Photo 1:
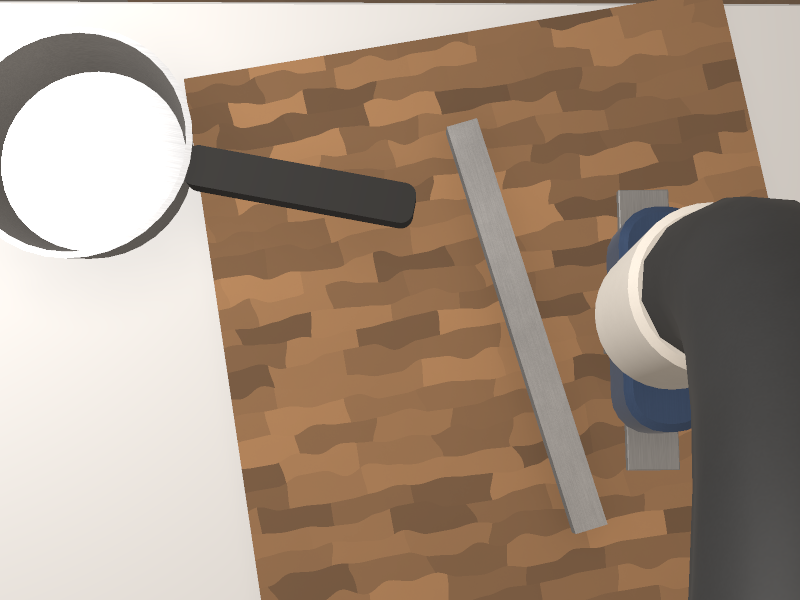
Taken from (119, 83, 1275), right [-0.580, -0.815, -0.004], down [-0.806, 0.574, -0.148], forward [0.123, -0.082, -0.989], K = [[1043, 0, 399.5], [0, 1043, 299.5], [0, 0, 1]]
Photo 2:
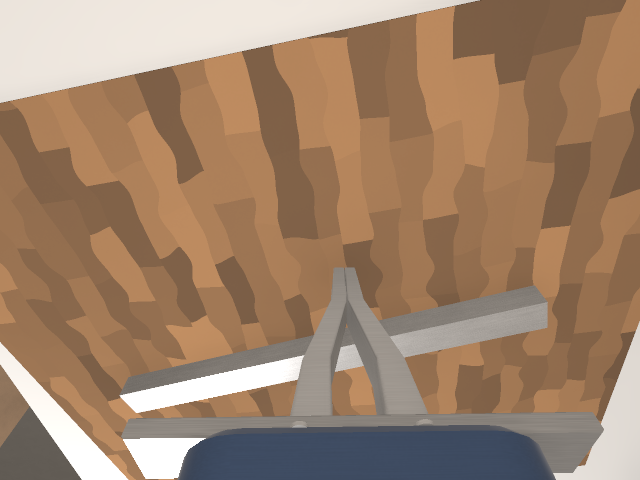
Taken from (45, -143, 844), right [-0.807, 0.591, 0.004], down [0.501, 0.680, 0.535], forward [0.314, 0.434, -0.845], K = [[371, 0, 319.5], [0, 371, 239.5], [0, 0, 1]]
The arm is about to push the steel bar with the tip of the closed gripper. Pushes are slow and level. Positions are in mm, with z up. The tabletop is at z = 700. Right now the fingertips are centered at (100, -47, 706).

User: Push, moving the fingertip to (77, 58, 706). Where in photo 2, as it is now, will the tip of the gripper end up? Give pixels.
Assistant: (480, 376)

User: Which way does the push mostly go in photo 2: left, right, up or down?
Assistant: right

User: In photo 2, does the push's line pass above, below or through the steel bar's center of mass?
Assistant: Above it

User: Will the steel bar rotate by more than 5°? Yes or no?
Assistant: Yes
